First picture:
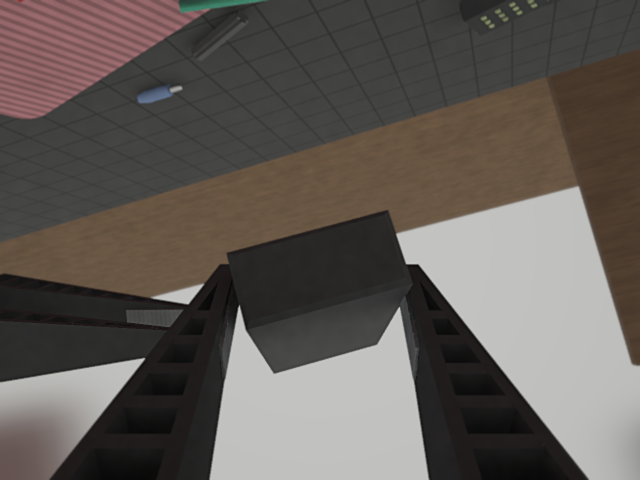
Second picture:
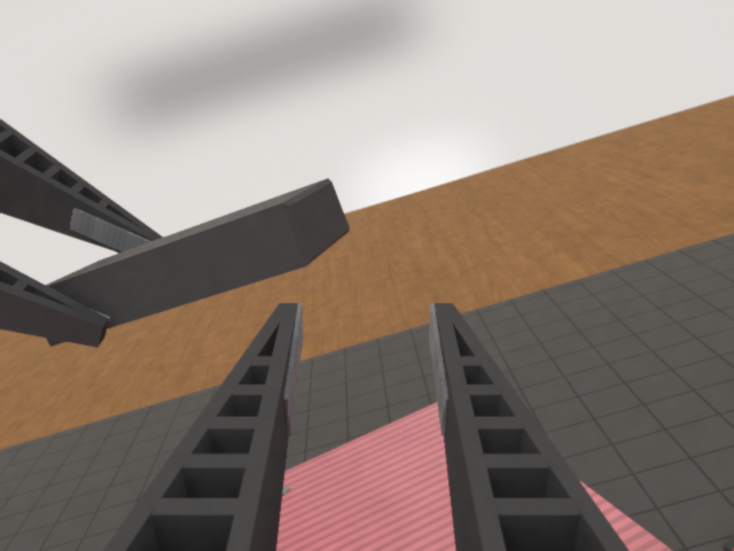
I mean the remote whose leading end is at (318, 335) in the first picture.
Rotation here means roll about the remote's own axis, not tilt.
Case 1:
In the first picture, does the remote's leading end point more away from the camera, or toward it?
away
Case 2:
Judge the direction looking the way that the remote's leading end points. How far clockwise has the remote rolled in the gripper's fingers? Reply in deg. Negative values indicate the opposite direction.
-16
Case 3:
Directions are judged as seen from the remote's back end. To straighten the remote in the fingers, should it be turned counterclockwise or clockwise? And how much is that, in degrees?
clockwise, 16°
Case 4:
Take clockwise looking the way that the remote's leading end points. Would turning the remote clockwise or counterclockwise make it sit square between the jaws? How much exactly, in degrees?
clockwise, 16°
